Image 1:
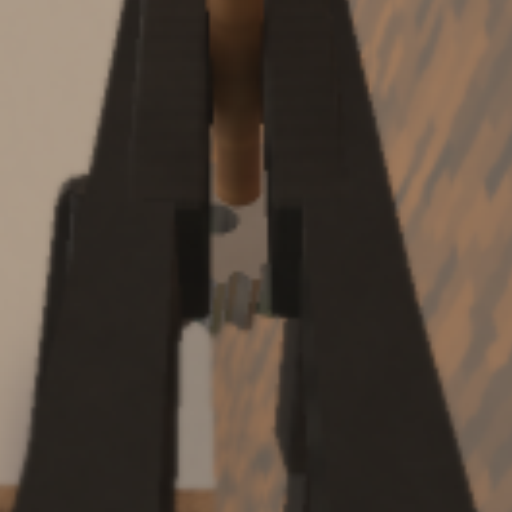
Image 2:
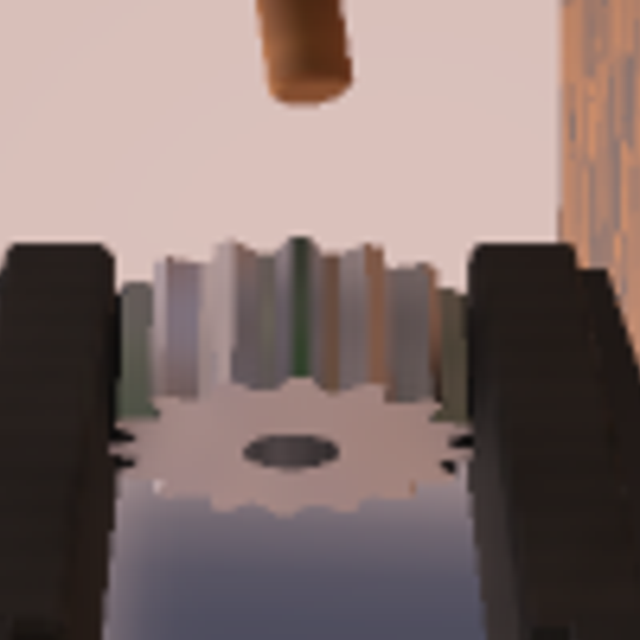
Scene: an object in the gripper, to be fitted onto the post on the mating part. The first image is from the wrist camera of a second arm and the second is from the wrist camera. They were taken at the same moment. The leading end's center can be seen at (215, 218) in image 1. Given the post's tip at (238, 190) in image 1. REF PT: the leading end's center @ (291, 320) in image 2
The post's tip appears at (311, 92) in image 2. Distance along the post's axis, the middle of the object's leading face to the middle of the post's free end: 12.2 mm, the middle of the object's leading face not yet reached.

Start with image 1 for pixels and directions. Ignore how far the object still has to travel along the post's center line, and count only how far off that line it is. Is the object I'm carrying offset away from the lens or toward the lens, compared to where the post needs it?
It's offset away from the lens.
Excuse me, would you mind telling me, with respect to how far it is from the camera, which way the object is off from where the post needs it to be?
Too far from the camera
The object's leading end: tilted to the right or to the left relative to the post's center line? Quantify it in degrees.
right, 8°
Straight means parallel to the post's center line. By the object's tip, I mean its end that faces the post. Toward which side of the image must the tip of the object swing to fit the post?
Left
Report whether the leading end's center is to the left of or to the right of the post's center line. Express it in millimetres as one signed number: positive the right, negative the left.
-3
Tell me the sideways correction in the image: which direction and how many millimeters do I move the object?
Right, 3 mm
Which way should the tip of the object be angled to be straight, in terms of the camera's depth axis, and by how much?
Toward the camera, 11°
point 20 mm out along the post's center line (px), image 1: (240, 293)
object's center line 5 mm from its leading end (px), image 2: (291, 396)
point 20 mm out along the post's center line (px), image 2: (359, 421)
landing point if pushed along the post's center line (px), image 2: (264, 130)
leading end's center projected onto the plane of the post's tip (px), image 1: (212, 152)
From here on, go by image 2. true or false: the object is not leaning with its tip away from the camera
false
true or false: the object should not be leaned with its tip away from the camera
true
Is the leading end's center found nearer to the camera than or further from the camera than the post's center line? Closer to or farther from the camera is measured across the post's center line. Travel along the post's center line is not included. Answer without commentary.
further
